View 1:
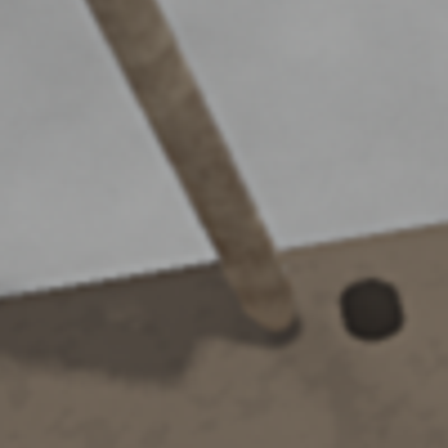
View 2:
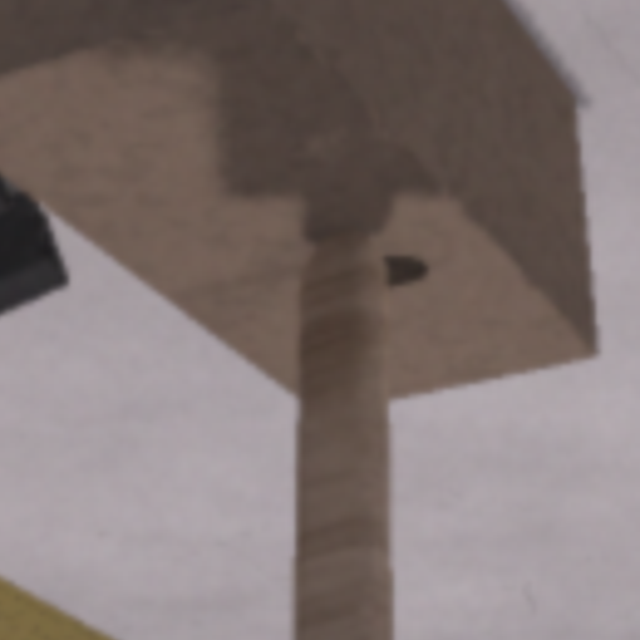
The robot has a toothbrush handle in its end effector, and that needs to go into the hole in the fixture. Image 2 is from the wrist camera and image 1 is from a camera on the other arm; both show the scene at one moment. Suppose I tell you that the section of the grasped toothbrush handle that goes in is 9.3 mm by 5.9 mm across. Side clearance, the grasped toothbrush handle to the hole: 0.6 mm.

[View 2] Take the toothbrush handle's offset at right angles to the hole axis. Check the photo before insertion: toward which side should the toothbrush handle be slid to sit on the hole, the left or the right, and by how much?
The right, 3.8 mm

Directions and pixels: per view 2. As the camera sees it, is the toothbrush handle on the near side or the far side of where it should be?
the near side

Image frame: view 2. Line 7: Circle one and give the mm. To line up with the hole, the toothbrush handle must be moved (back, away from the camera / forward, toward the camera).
Back, away from the camera, 9.9 mm

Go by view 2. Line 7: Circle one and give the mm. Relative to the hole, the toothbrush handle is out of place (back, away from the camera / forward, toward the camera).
Forward, toward the camera, 9.9 mm

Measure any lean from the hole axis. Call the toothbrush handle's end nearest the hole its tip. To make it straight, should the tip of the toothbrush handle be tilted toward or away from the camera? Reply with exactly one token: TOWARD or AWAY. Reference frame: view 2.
TOWARD

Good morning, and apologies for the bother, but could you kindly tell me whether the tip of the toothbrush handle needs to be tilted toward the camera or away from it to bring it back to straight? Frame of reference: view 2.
Toward
